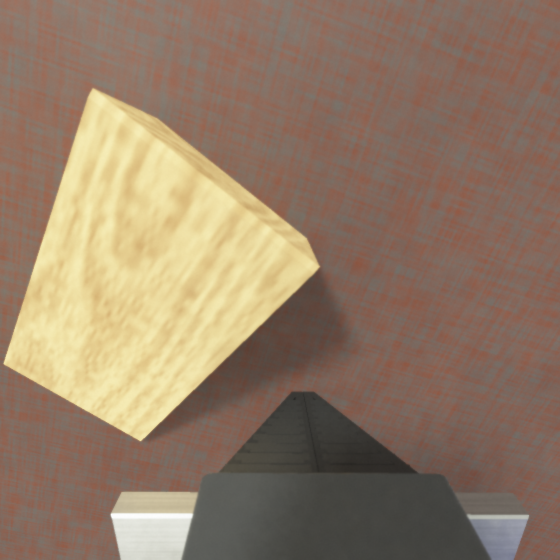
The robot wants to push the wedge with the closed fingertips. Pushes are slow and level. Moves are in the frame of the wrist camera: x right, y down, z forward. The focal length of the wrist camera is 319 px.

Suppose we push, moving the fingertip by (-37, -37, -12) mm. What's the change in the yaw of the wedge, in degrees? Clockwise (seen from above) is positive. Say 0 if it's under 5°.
0
